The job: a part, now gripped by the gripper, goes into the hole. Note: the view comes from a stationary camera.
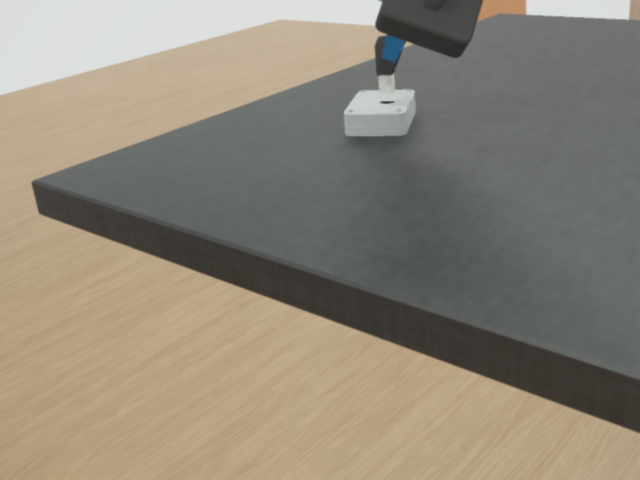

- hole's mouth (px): x=387, y=102
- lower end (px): x=387, y=92
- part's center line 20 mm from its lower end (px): x=385, y=67
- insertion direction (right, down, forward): [0.08, 0.90, 0.42]
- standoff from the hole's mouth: 11.3 mm
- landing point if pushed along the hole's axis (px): x=387, y=105
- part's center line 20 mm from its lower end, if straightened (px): x=386, y=67
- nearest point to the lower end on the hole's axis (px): x=386, y=88
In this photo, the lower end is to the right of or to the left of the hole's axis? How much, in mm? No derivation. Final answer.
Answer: 0.5 mm right
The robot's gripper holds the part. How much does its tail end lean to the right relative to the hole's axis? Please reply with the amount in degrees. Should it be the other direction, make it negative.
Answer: -1
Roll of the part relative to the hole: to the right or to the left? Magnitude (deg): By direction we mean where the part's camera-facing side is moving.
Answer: Can't tell exactly from this view: somewhere between 24° left and 9° right. A closer look or another angle would help.
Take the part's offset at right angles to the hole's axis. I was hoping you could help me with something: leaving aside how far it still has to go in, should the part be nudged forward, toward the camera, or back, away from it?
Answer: back
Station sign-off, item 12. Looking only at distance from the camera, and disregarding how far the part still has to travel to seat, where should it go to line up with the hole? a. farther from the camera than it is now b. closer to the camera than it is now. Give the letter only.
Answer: a
